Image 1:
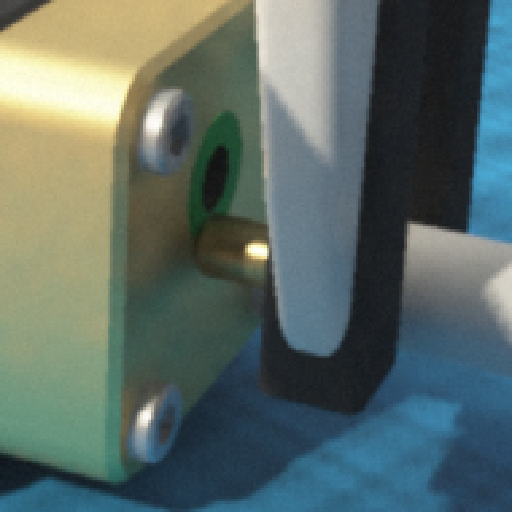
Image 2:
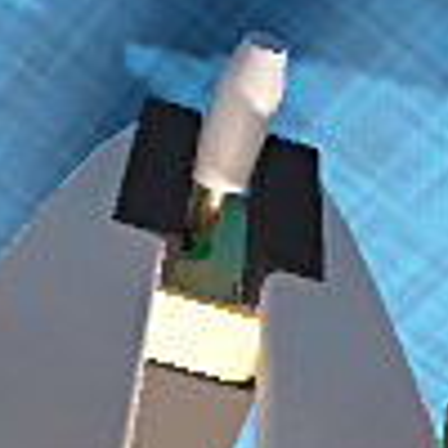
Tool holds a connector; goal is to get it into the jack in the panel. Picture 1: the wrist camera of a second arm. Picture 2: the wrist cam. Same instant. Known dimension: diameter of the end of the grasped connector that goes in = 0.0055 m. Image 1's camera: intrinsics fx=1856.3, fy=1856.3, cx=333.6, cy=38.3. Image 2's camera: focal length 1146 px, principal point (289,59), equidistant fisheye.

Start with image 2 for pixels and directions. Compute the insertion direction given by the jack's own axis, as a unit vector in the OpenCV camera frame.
[-0.33, 0.87, 0.36]
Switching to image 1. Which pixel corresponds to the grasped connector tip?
(201,241)
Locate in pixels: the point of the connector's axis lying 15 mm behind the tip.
(368,278)
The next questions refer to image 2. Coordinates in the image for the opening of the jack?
(178,240)
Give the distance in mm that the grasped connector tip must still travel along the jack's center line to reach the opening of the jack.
0.2 mm
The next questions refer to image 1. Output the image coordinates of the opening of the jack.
(215,178)
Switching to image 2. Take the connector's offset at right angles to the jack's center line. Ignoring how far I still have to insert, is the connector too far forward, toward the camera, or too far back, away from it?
It's too far back.
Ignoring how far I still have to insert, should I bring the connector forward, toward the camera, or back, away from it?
I should bring it forward.
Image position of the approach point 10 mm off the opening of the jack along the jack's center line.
(196,190)
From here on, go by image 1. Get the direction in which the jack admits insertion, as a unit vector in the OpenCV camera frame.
[-0.94, -0.18, 0.29]
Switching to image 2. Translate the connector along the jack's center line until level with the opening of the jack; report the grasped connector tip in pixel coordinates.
(196,229)
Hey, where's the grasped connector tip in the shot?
(197,229)
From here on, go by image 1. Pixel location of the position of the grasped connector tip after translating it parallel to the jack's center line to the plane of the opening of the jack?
(200,241)
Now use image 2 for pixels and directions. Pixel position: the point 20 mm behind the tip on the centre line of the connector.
(234,129)
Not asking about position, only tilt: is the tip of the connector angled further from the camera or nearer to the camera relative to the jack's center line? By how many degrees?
0°
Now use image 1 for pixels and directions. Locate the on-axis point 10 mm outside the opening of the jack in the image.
(325,201)
